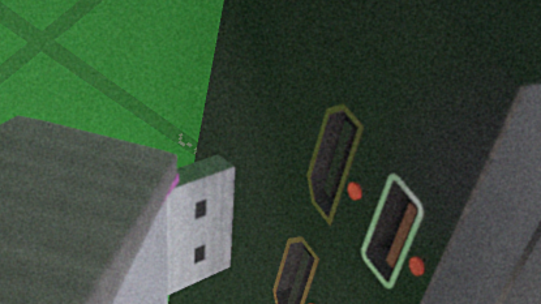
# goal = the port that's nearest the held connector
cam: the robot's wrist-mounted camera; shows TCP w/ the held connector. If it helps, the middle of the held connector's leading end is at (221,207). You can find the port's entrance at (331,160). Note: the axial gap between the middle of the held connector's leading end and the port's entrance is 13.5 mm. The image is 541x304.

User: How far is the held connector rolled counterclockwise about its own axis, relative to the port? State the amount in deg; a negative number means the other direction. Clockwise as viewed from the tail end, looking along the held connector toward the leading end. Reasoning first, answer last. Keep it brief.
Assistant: Across its leading end, its midline runs from (219,255) to (223,155)
Matched to the port, that would run from (213,249) to (230,161)
So it's rolled about 9° counterclockwise
Final answer: 9
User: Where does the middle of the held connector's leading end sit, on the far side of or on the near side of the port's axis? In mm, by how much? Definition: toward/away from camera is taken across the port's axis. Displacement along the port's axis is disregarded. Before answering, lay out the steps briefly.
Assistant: Leading end at (221,207), port at (331,160)
Gap along the axis ≈ 13.5 mm
Pushed straight in, it lands at (324,183)
Its miss has a component of 12.3 px to the far side
Scale that way ≈ 4.47 px/mm
Offset = 12.3 / 4.47 = 2.8 mm
Final answer: 2.8 mm to the far side
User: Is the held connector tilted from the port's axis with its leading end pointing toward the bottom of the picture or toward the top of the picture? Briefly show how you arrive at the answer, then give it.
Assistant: Leading end at (221,207)
10 mm back along its center line: (137,240)
If it were straight, that would be at (129,229)
The difference has a component of 12.8 px toward the bottom of the picture
At about 9.8 px/mm, that's 12.8 / 9.8 = 1.3 mm
Its tail end leans asin(1.3 / 10) = 7° that way, so its leading end points toward the top of the picture
Final answer: Up
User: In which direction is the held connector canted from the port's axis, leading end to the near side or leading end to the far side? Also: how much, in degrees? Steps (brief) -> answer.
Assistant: If it were straight, the held connector would be seen about 65° from end-on
It's seen about 61° from end-on
Its tail end leans 65 - 61 = 4° to the near side, so its leading end points to the far side
Final answer: 4 degrees to the far side
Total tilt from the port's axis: 9 degrees
